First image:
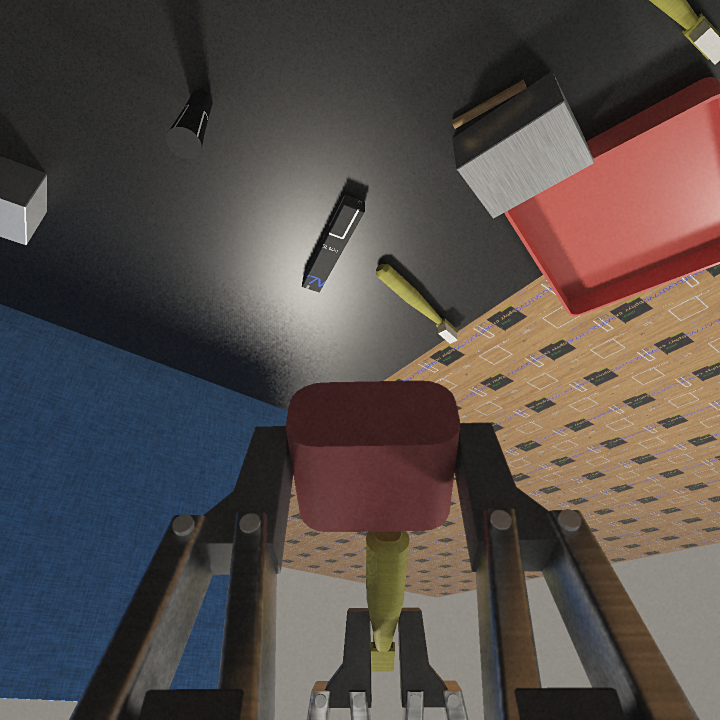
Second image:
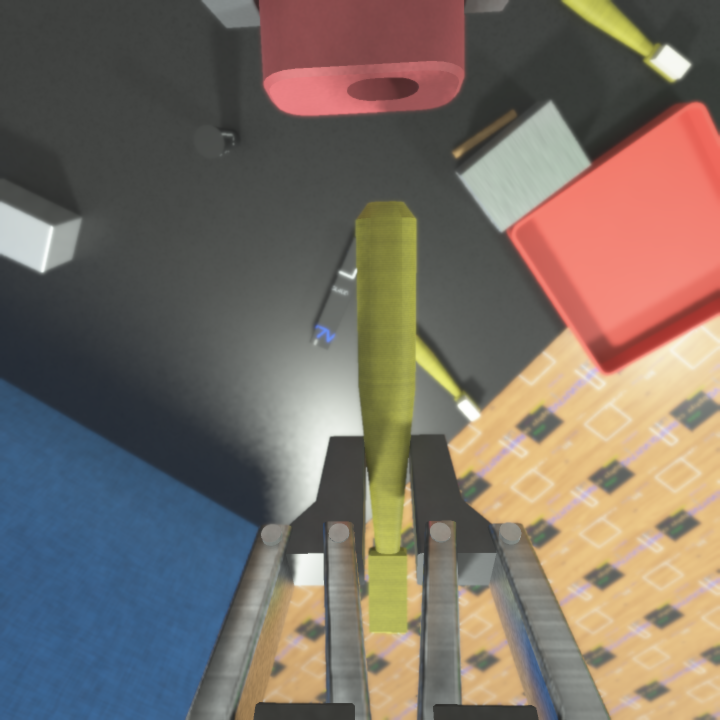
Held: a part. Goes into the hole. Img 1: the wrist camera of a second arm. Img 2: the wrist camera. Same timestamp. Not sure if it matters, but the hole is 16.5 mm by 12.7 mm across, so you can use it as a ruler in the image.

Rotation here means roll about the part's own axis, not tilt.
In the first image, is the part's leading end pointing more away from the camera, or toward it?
toward
